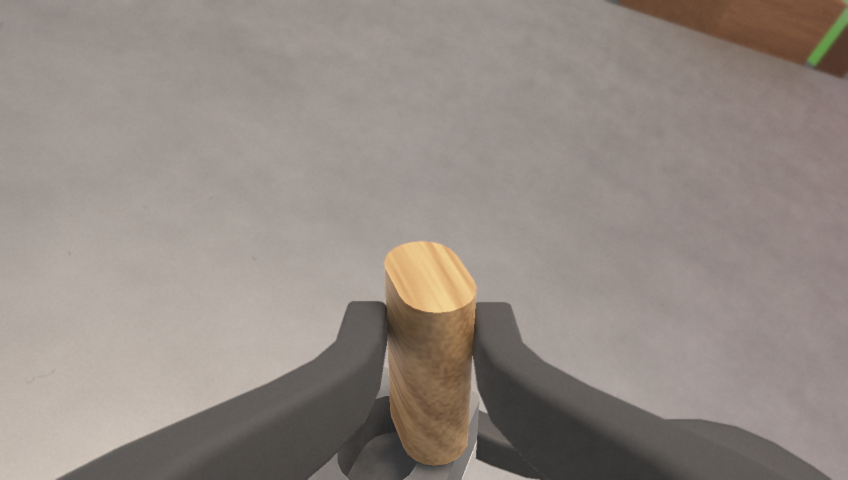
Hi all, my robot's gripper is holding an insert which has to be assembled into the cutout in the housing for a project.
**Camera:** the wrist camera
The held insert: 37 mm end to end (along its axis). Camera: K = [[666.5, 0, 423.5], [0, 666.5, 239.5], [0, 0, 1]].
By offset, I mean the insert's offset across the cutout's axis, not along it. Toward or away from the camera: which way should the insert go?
Toward the camera

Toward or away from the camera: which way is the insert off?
Away from the camera

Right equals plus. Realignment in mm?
-8.4 mm

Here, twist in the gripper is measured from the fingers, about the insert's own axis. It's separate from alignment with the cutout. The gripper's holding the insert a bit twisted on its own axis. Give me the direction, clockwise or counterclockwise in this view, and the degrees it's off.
Counterclockwise, 19.7°

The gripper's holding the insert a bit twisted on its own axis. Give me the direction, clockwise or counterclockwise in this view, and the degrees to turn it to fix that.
Clockwise, 19.7°

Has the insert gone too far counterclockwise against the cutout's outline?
Yes

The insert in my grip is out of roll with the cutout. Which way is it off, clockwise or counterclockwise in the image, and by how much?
Counterclockwise, by 39.8°.
